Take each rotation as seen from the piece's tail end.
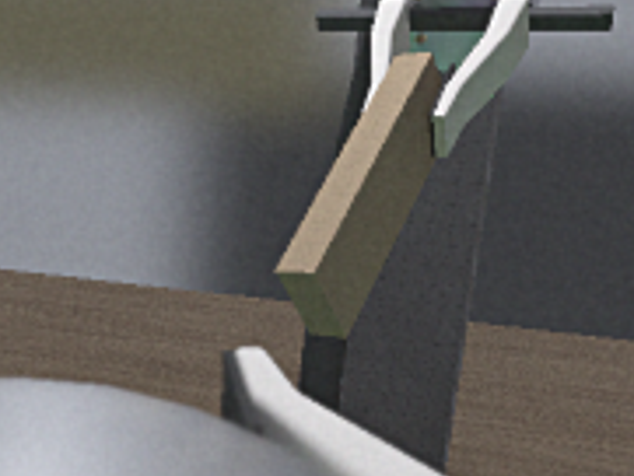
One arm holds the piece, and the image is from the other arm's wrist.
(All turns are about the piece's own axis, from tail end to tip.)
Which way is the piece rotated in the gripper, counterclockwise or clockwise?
clockwise
